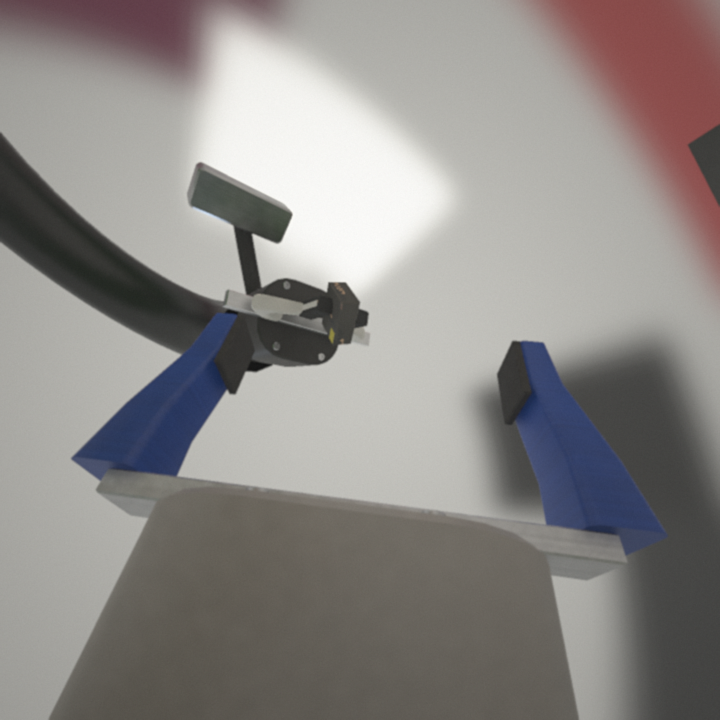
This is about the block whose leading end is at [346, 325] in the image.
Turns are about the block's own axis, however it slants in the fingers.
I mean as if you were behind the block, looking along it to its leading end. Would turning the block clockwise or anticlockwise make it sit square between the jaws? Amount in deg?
anticlockwise, 20°
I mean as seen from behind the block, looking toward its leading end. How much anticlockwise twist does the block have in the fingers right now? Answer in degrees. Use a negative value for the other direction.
-20
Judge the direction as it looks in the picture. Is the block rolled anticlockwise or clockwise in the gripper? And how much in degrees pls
anticlockwise, 20°
